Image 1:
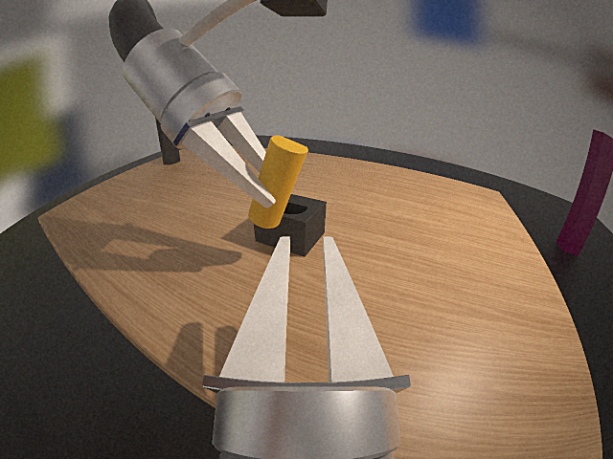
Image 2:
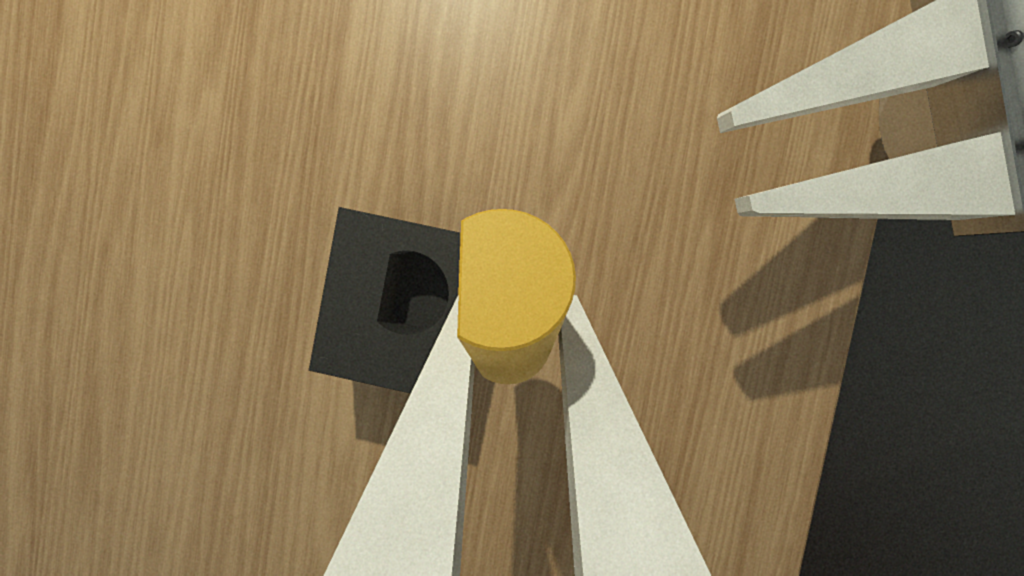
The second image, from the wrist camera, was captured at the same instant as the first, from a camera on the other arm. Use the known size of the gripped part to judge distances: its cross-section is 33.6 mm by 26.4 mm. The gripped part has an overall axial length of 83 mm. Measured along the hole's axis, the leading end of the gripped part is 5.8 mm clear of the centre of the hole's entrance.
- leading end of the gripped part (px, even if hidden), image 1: x=264, y=217
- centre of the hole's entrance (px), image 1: x=292, y=207
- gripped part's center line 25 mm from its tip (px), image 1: x=270, y=197
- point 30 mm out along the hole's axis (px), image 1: x=292, y=182
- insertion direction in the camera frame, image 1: [-0.02, 0.85, 0.52]
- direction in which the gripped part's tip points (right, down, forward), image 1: [-0.35, 0.73, 0.59]
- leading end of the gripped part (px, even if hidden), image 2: x=508, y=340
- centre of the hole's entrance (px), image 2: x=406, y=292
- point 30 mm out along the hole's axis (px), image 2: x=382, y=300
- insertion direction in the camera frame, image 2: [0.04, -0.06, 1.00]
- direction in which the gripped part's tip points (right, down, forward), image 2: [0.00, 0.29, 0.96]
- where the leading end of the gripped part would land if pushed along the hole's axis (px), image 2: x=509, y=337
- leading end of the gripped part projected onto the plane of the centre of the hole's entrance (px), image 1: x=264, y=222
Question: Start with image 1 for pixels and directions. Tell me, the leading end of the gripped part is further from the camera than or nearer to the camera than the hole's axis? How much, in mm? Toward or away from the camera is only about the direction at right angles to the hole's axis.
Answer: 32.2 mm nearer
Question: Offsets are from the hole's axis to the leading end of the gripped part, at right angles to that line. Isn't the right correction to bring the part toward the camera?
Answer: No
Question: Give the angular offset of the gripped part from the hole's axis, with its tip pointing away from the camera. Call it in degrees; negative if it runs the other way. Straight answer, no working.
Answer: 10
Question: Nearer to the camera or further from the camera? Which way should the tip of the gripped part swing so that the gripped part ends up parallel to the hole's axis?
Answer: nearer
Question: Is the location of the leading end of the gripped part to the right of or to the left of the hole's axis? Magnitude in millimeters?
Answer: 31.1 mm left
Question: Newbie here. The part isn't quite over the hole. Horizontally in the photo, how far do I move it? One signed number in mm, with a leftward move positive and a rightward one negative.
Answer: -31.1 mm
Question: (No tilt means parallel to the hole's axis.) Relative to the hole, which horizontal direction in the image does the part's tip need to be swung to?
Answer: Right
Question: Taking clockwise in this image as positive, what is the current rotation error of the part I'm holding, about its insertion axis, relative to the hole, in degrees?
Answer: -12°
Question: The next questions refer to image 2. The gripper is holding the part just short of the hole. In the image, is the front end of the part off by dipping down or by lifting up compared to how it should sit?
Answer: down
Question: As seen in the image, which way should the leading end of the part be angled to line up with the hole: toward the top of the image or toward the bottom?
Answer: top
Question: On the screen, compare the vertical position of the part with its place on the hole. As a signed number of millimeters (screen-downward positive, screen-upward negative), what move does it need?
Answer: -17.8 mm
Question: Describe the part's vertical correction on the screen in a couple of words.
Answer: Move it up
